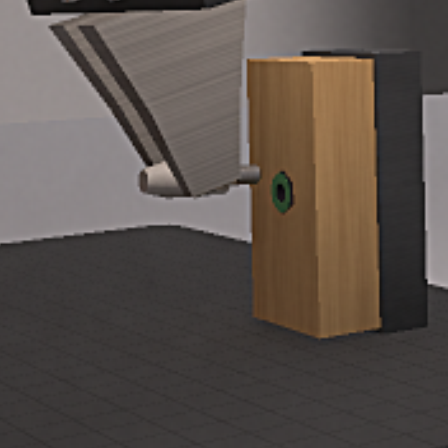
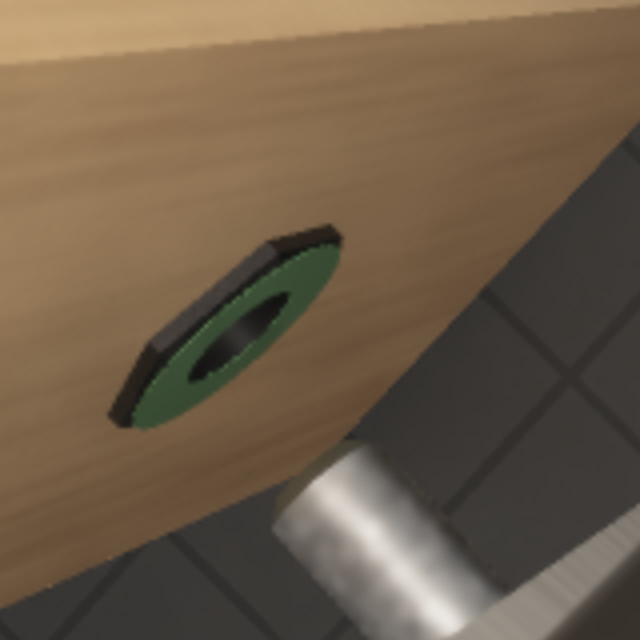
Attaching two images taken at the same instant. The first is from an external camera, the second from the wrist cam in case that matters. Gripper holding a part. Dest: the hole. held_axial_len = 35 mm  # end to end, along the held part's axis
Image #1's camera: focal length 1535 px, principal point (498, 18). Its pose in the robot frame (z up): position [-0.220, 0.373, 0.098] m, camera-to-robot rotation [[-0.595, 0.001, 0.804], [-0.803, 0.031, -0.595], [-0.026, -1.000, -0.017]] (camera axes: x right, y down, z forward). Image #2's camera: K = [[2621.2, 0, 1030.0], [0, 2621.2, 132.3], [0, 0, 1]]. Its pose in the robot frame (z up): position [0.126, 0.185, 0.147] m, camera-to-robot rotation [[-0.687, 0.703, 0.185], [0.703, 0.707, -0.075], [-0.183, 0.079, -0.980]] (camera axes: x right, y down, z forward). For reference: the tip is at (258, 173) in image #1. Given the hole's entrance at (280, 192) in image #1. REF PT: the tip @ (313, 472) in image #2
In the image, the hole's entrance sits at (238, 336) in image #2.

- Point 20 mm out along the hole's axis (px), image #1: (218, 199)
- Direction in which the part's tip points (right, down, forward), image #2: [-0.69, -0.72, 0.10]
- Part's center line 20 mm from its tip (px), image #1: (194, 178)
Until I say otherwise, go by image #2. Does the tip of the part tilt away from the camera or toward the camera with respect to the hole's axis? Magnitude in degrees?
1° away
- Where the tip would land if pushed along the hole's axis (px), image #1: (282, 171)
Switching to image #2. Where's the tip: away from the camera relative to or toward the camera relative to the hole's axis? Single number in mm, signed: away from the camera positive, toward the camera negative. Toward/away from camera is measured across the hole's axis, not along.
-6
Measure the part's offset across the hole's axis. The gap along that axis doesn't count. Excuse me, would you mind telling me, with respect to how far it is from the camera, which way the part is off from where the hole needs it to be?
Too near the camera
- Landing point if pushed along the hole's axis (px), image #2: (186, 339)
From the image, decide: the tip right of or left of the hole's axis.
Left
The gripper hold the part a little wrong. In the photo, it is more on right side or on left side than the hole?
Left side
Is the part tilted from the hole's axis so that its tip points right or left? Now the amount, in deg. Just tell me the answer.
2° right
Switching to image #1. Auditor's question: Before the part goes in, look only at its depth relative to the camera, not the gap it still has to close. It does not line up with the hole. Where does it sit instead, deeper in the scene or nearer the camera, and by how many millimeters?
Nearer the camera, 2 mm
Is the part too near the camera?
Yes
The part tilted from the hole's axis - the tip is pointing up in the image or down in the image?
Down
